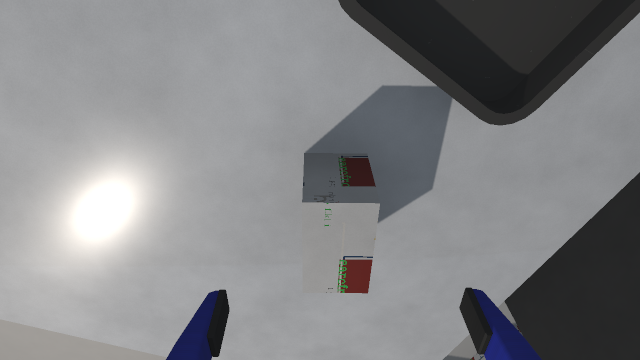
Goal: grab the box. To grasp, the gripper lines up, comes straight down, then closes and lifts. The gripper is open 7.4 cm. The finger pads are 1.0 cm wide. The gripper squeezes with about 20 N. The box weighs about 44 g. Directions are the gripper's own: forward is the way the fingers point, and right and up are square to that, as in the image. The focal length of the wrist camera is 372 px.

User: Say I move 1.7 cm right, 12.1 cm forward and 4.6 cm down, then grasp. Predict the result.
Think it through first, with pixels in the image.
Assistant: Open fingertips: [299, 197] and [411, 197]
Their height above the table: 2.1 cm
Way in: clear.
The fingers overlap it by 3.6 cm from their tips.
Width at the pads: 4.3 cm
Once gripped, the pads press on it about 5° from head-on.
Weight: about 44 g
Center of mass: [335, 221], 1.4 cm horizontally from the middle of where it's gripped
The pads can hold that.
Answer: It's held firmly, and lifts cleanly.

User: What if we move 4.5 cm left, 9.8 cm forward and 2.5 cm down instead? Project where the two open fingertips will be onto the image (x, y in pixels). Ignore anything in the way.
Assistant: [187, 191] and [316, 191]

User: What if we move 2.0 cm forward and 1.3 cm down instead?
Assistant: [242, 280] and [437, 279]
